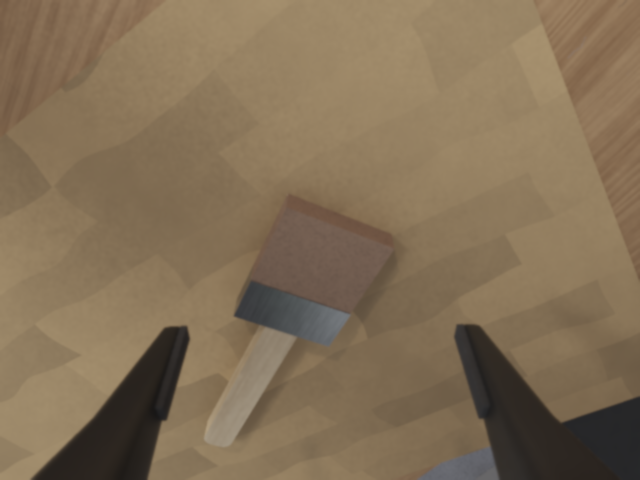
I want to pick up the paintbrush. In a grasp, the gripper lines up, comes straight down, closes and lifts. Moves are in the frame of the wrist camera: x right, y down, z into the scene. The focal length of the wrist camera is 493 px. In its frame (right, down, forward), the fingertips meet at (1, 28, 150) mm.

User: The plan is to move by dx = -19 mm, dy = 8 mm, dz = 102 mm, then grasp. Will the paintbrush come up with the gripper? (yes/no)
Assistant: yes
